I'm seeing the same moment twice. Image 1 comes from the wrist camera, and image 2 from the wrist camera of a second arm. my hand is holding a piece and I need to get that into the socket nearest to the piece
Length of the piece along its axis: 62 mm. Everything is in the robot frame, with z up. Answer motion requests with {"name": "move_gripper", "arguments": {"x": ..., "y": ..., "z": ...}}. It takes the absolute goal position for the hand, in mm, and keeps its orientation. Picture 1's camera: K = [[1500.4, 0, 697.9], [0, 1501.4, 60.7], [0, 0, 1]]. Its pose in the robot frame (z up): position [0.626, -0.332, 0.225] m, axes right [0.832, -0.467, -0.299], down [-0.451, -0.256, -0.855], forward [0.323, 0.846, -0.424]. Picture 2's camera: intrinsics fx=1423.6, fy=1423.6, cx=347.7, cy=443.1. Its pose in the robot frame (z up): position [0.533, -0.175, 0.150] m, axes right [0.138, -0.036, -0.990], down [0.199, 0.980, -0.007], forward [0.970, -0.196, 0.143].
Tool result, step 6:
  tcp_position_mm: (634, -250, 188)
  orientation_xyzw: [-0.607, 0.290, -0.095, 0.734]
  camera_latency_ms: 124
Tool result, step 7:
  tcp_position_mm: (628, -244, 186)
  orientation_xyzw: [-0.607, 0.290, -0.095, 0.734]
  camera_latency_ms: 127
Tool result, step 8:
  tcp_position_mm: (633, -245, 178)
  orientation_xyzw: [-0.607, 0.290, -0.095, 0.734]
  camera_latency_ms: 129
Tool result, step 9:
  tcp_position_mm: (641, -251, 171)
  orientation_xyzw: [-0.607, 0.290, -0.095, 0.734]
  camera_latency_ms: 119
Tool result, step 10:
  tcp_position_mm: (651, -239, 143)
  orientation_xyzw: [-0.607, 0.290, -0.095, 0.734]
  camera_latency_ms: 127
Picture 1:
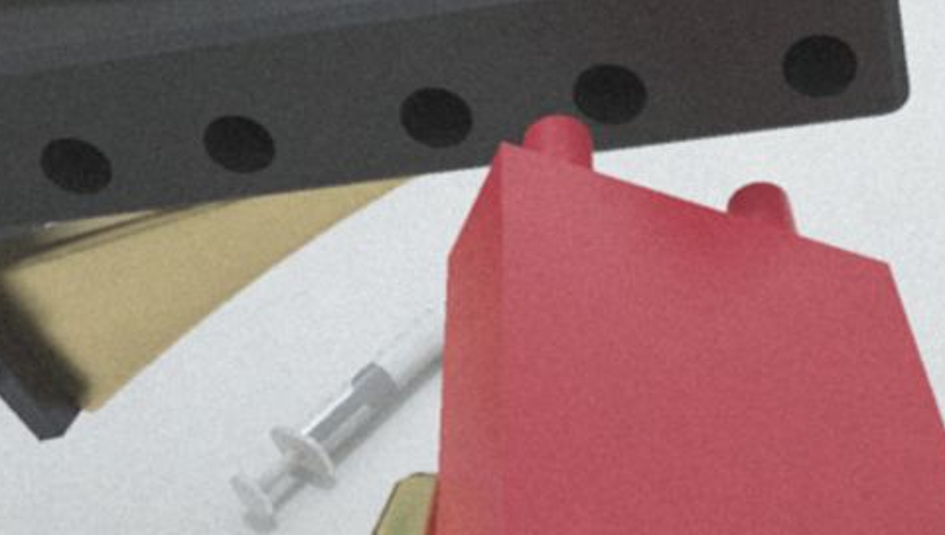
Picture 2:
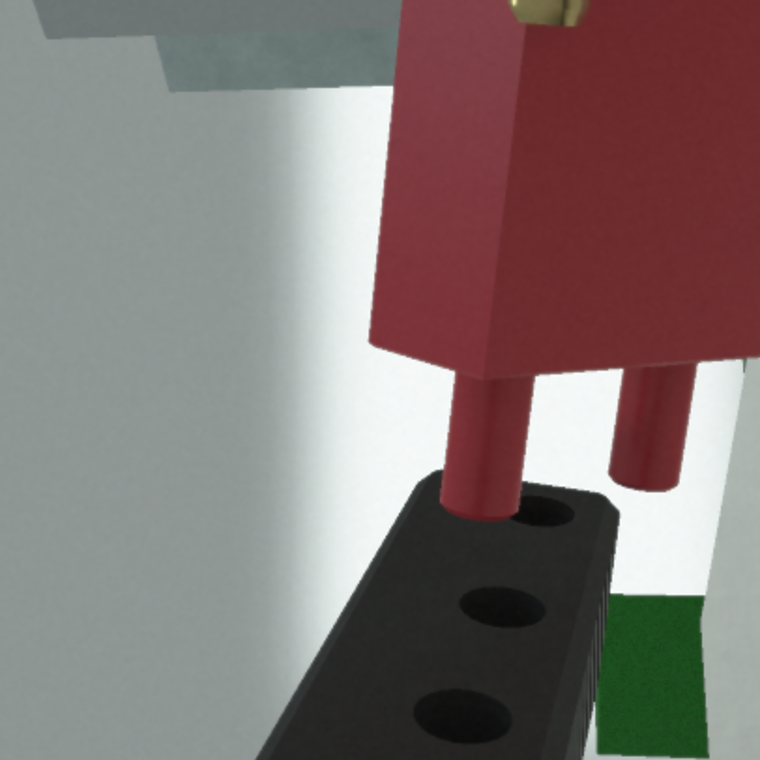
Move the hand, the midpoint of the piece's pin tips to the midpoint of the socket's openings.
{"name": "move_gripper", "arguments": {"x": 662, "y": -235, "z": 147}}

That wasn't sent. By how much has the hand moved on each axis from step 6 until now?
(17, 11, -45)
